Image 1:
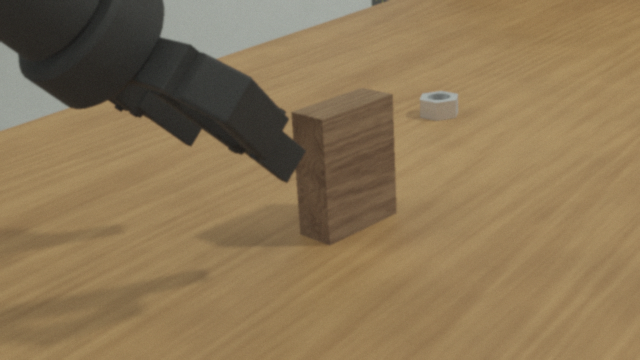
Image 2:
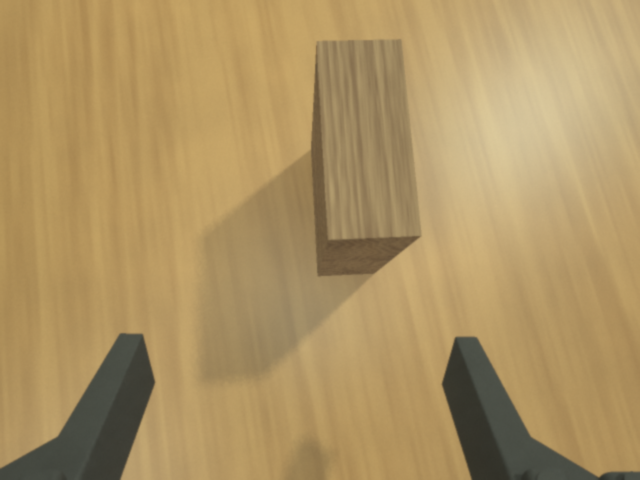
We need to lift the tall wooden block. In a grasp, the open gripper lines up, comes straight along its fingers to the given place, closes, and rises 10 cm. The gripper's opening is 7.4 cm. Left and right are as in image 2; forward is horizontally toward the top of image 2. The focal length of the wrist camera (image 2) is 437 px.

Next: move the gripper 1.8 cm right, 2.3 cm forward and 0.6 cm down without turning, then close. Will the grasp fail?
Yes

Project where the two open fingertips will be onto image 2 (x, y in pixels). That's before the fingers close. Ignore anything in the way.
[231, 270] and [499, 275]

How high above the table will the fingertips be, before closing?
4.9 cm

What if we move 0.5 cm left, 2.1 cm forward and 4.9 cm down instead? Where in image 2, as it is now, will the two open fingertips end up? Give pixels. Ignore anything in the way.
[185, 290] and [387, 293]

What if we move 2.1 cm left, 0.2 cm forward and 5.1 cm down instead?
[139, 343] and [345, 345]

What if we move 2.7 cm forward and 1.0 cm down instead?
[169, 256] and [430, 260]
